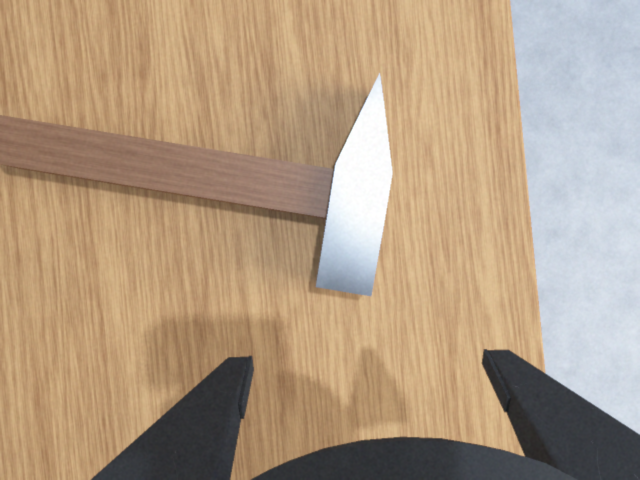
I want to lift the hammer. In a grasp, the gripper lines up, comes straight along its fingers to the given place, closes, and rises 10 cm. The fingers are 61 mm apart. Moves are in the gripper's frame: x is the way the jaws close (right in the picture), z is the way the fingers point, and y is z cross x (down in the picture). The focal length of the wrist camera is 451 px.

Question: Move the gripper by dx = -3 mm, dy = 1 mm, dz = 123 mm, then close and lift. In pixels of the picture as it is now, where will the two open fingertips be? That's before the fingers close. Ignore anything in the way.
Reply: (280, 203) and (399, 199)

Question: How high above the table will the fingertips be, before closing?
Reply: 24 mm

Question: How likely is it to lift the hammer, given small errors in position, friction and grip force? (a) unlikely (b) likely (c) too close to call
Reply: c

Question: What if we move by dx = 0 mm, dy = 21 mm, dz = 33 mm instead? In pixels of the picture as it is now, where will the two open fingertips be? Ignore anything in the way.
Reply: (272, 346) and (445, 341)

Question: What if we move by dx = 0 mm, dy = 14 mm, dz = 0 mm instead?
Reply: (258, 399) and (476, 394)

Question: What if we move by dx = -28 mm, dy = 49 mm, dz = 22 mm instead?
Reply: (197, 430) and (367, 426)

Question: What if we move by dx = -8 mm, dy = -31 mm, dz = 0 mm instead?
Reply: (207, 260) and (463, 252)
